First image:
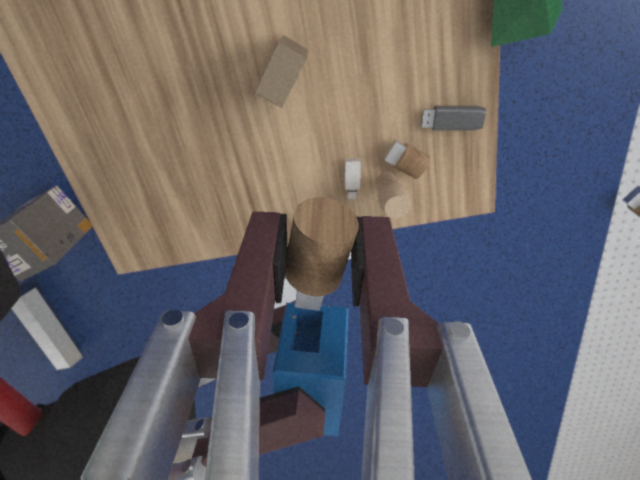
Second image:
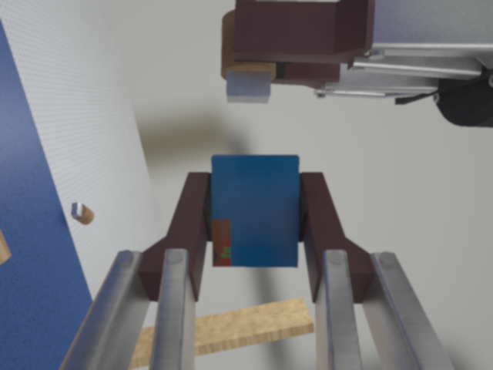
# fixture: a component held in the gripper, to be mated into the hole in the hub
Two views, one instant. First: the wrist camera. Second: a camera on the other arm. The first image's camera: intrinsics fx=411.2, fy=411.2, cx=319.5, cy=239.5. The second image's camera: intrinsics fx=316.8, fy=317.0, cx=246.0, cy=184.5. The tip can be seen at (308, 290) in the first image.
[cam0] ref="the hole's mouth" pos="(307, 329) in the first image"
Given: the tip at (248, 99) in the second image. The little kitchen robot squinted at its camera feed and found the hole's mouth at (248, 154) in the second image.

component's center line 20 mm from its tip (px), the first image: (318, 249)
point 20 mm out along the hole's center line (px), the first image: (308, 294)
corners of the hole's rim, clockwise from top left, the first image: (296, 309), (323, 311), (318, 352), (289, 350)
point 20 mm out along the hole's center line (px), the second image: (247, 104)
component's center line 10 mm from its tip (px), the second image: (248, 75)
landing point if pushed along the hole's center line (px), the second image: (248, 154)
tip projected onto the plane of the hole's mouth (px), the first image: (307, 329)
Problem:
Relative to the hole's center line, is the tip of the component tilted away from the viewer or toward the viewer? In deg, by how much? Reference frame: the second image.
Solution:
9° toward
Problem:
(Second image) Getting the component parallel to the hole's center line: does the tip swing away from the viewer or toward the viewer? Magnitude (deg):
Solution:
9° away
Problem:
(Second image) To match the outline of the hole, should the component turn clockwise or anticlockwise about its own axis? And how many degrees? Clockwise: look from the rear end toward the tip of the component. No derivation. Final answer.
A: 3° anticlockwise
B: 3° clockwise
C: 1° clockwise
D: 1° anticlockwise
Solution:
B
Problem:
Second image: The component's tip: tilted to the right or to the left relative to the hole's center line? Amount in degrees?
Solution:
1° left
